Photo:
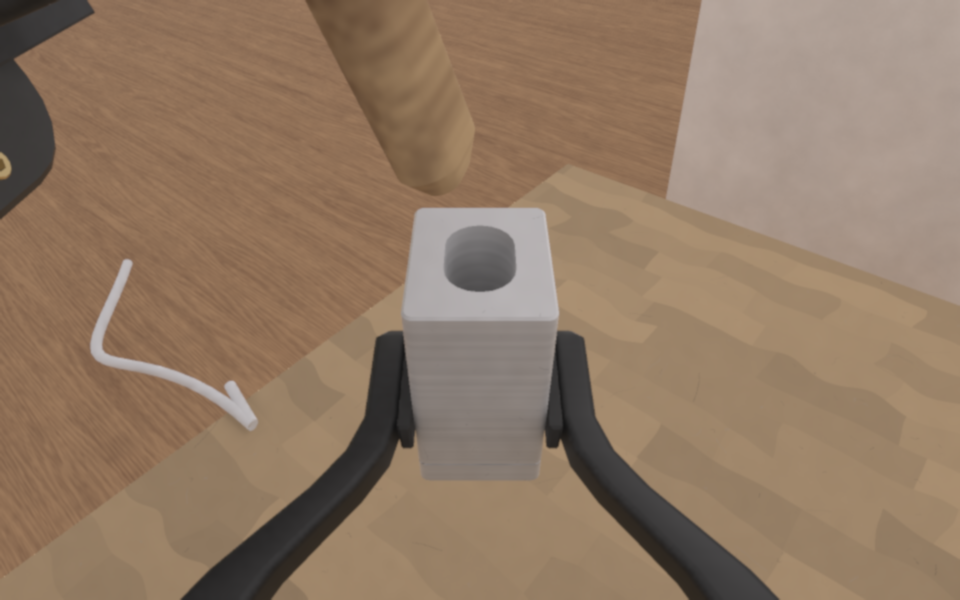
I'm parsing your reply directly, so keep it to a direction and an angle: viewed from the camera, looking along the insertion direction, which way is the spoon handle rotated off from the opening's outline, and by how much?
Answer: clockwise 19.4°

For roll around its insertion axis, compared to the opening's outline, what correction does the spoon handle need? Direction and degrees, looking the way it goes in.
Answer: Counterclockwise 19.4°

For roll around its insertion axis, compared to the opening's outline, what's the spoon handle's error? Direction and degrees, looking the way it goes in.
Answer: Clockwise 19.4°

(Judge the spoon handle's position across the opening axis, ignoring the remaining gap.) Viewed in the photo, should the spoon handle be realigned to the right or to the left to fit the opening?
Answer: Right

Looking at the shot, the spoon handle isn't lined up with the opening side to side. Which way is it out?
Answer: Left

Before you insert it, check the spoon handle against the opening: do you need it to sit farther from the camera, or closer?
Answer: Farther

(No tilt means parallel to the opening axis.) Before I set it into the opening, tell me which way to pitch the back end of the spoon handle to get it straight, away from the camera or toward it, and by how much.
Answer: Away from the camera by 3.8°

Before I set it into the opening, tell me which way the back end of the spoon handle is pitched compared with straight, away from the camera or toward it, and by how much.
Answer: Toward the camera by 3.8°

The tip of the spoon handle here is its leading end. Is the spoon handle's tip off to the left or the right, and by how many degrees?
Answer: The right, 18.5°
